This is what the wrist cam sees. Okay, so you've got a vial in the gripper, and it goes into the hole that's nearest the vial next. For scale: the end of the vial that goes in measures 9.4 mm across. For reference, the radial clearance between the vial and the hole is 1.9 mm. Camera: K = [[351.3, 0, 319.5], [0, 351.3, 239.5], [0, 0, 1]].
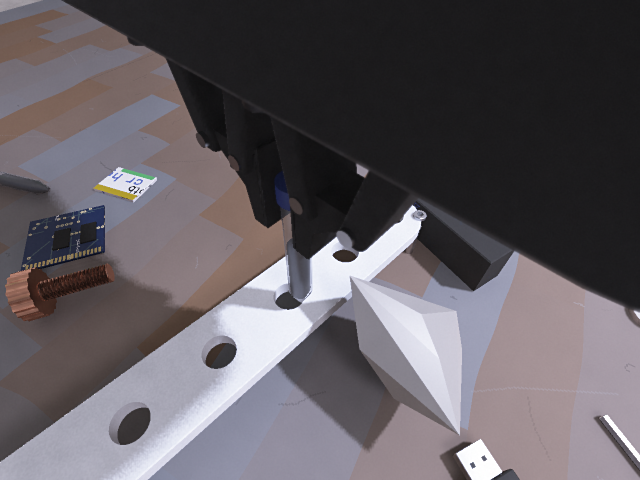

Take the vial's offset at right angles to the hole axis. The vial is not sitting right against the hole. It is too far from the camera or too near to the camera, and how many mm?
Too near to the camera, by 4.4 mm.
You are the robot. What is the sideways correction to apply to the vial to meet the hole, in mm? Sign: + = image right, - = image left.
-5.0 mm
